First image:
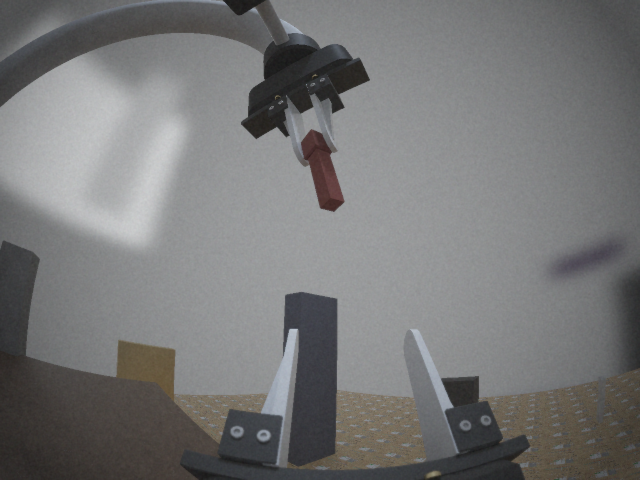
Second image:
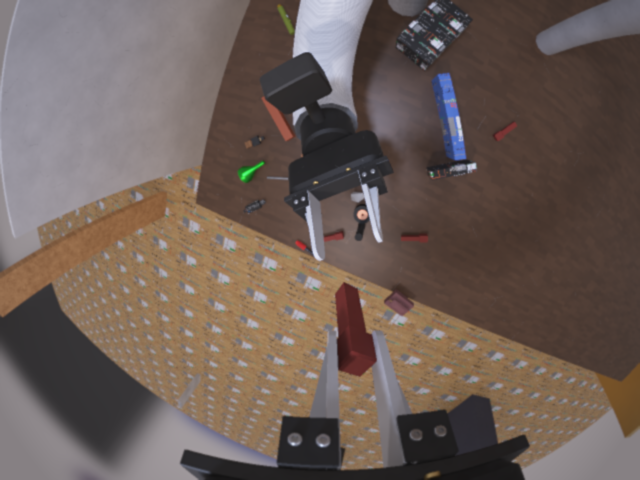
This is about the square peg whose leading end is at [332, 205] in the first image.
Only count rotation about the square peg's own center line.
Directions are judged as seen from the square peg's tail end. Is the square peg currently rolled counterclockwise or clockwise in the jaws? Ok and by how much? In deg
Clockwise, 28°
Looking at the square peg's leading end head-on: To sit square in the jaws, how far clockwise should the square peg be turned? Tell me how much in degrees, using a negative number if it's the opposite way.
28
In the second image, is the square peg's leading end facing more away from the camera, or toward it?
Away
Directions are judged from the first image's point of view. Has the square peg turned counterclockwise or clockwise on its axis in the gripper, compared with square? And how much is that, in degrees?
Counterclockwise, 28°
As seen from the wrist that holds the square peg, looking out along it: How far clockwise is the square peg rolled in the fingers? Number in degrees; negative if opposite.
28
